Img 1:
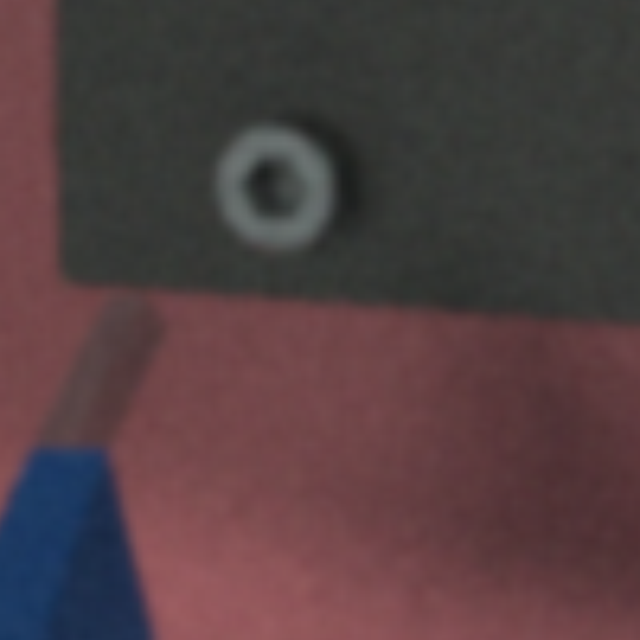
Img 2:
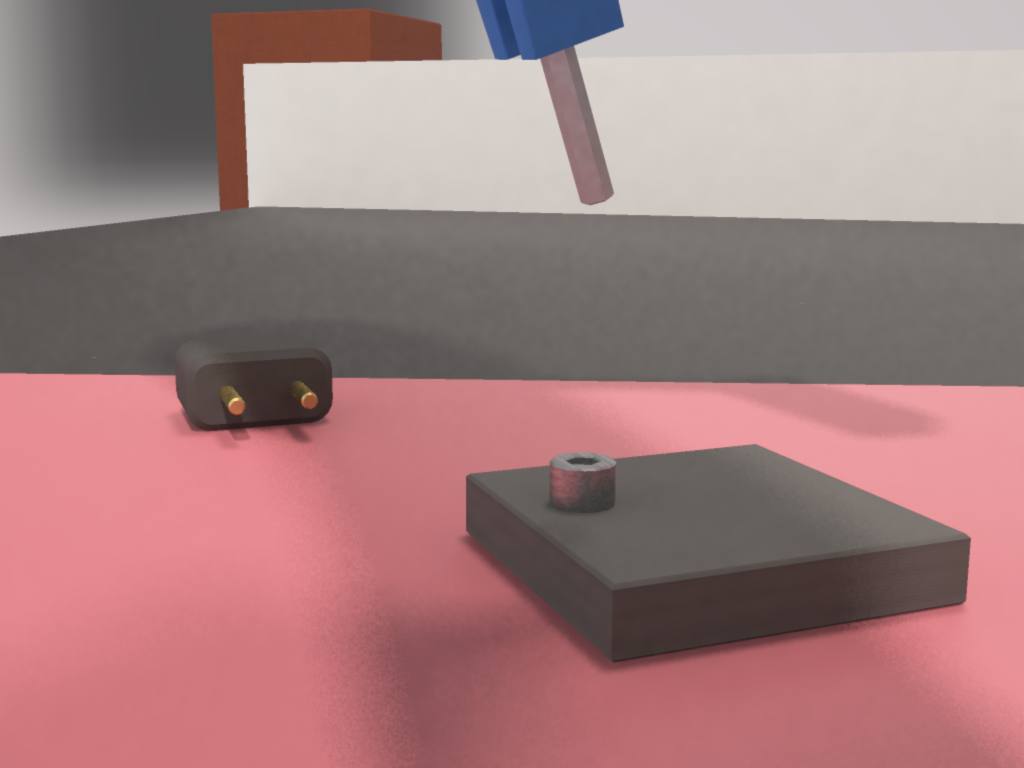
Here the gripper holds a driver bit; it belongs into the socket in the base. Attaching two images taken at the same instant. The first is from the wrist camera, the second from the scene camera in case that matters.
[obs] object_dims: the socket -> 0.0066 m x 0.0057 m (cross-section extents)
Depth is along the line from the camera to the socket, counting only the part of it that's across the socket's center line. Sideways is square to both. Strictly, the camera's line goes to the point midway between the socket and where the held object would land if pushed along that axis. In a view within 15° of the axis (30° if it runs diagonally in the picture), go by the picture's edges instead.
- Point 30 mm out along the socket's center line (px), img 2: [584, 299]
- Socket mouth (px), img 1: [274, 188]
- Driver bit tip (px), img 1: [133, 321]

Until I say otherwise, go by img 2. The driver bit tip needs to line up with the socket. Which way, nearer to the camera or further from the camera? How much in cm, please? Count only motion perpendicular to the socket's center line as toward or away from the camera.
Further, 0.46 cm
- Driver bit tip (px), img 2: [597, 199]
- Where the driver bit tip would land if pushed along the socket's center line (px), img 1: [323, 192]
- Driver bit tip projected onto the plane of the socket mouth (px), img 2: [593, 467]
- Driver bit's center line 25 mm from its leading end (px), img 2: [558, 58]
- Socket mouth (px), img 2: [582, 460]
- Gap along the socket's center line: 4.79 cm

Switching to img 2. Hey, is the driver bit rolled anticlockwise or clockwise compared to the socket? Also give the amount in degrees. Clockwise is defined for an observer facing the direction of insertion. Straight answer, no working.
Anticlockwise, 2 degrees
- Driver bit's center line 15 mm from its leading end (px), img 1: [75, 441]
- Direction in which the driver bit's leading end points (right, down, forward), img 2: [0.29, 0.89, 0.36]
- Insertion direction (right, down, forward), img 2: [0.00, 0.98, 0.20]
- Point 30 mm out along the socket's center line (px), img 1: [158, 261]

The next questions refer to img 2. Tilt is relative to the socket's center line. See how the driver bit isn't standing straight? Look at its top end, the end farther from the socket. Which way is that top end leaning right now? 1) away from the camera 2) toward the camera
2

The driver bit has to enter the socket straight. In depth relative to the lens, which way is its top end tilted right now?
Toward the lens
